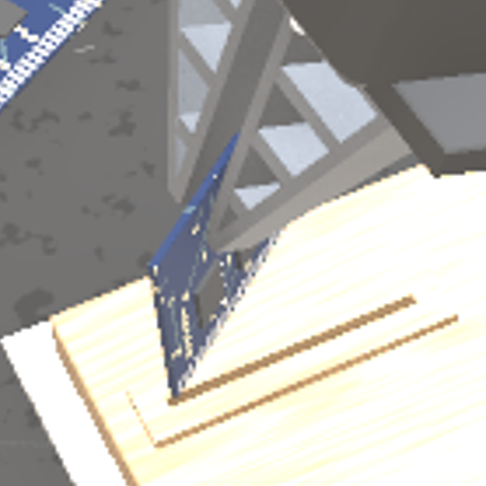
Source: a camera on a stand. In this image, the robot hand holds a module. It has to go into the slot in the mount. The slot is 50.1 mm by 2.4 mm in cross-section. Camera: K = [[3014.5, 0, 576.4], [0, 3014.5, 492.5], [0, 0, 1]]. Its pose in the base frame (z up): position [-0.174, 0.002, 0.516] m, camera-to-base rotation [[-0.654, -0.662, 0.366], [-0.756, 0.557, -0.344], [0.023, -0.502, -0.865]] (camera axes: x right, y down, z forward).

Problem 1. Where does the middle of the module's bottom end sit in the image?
[240, 293]
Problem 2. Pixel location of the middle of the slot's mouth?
[292, 350]
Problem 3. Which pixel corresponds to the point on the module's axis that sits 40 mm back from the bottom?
[223, 161]
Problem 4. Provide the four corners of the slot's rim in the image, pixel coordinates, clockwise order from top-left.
[164, 398], [412, 293], [418, 303], [170, 408]
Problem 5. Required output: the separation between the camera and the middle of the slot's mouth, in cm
55.6 cm
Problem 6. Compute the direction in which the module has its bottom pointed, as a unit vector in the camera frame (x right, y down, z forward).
[-0.02, 0.50, 0.86]
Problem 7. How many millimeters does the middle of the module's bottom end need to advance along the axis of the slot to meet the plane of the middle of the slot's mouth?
11.7 mm
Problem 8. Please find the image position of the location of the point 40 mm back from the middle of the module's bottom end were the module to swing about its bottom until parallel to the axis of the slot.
[223, 161]
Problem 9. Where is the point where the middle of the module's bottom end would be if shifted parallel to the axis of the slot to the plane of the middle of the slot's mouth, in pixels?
[245, 328]
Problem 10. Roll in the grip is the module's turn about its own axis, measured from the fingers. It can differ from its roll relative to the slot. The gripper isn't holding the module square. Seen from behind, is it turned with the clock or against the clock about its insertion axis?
It's turned against the clock.
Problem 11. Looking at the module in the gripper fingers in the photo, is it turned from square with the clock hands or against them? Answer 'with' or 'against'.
against
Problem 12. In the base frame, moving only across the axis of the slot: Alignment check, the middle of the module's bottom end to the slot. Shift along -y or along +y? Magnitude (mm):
-y, 3.8 mm
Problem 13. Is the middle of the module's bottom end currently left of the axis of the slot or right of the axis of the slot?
Left
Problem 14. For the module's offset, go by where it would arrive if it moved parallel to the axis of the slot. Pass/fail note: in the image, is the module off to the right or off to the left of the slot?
Off to the left
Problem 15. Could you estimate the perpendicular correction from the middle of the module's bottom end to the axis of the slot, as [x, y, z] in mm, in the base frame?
[-9.4, -3.8, 0.0]
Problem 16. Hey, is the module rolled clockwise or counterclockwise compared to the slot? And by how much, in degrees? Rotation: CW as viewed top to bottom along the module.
Counterclockwise, 37°
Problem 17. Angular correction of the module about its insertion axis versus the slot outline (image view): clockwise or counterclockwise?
clockwise
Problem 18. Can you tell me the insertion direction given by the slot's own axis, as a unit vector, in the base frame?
[0.00, 0.00, -1.00]
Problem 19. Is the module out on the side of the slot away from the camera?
Yes
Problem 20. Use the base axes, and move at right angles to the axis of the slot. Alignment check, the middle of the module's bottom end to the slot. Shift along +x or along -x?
-x
